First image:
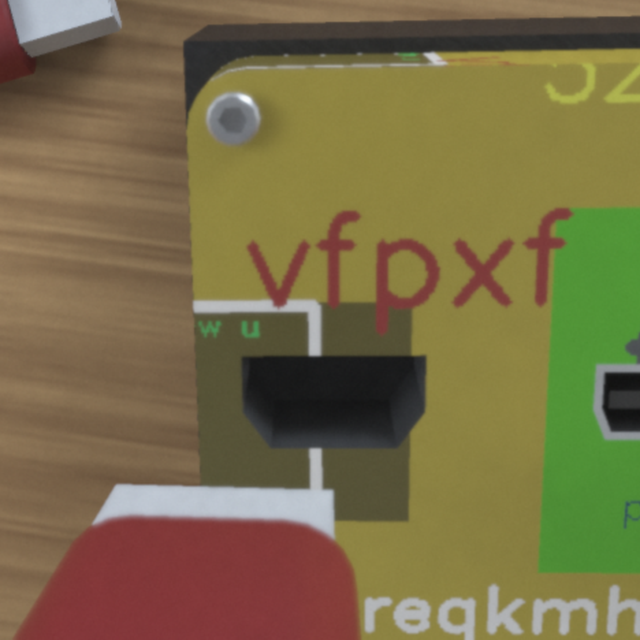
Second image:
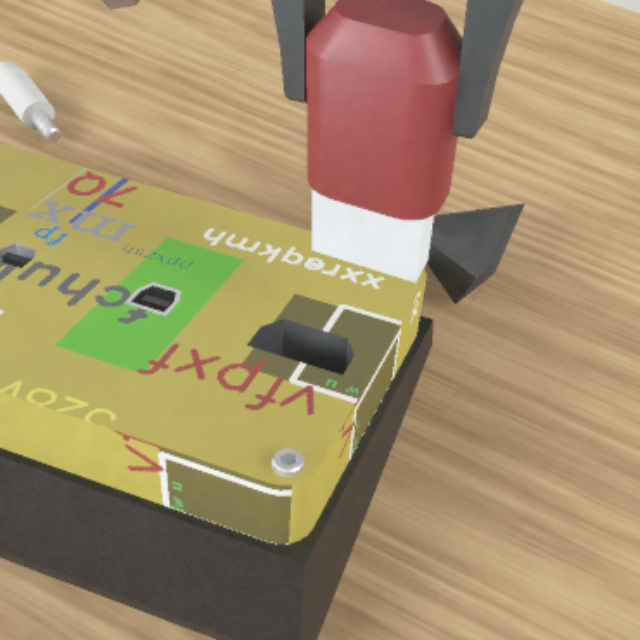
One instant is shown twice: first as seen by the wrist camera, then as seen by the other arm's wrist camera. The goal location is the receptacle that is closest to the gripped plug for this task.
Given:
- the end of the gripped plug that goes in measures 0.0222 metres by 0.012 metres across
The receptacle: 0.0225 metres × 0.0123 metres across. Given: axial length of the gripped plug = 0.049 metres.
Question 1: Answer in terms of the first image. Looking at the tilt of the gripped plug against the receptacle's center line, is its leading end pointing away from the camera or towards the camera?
Away

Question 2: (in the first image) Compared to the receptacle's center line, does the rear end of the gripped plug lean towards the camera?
Yes

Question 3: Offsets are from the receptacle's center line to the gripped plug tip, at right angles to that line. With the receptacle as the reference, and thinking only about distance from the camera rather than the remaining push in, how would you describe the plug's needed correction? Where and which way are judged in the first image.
Closer to the camera

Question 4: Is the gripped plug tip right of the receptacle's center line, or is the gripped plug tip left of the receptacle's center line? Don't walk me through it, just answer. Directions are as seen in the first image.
Left

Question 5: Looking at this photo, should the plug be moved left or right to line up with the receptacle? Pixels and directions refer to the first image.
It should be moved right.

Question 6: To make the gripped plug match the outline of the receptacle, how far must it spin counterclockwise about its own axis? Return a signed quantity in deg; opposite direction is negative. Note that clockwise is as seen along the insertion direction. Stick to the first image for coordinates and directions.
1
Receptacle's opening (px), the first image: [333, 402]
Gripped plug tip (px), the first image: [223, 543]
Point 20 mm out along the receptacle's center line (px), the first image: [337, 475]
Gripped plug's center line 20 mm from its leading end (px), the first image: [203, 627]
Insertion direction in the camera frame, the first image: [0.05, -0.27, 0.96]
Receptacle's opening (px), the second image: [305, 343]
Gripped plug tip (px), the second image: [374, 248]
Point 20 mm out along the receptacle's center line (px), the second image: [309, 267]
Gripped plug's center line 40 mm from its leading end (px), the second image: [387, 65]
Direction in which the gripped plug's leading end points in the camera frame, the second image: [-0.06, 0.61, 0.79]
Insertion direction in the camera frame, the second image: [-0.10, 0.72, 0.68]
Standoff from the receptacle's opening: 25.4 mm
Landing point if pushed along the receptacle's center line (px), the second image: [362, 346]
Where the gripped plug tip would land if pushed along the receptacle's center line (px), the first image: [239, 440]
